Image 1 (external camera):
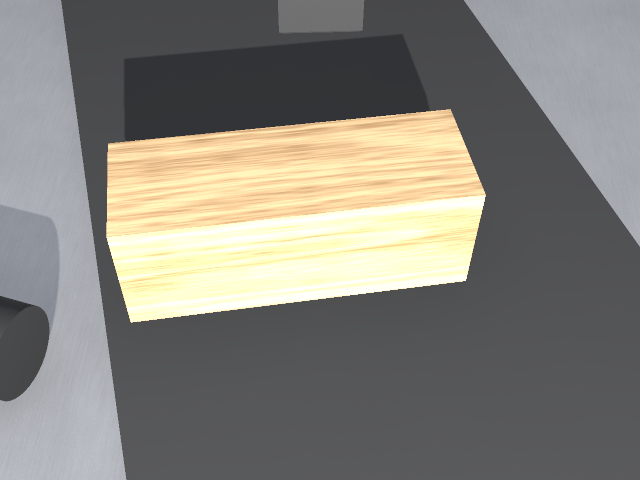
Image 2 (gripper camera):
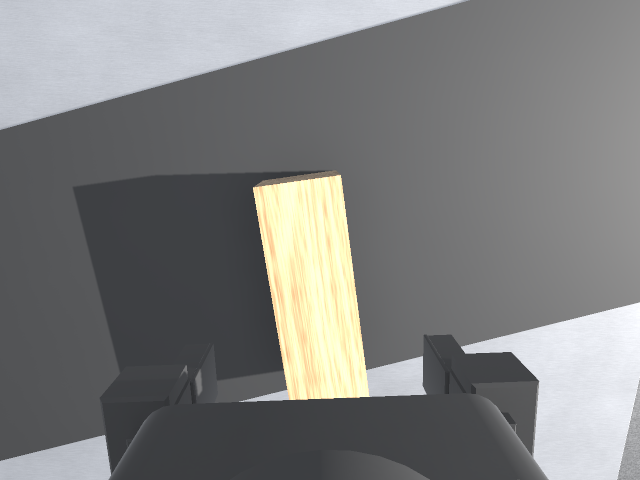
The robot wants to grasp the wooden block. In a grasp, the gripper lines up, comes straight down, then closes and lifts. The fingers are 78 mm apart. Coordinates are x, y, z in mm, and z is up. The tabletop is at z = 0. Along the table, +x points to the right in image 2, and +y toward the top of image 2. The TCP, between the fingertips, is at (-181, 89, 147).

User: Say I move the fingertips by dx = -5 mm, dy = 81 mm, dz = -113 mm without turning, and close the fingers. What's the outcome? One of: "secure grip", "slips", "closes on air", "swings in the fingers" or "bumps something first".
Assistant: closes on air

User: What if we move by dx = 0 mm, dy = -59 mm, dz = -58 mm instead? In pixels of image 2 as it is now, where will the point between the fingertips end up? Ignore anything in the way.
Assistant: (317, 414)

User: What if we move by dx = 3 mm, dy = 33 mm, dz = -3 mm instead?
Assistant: (327, 278)
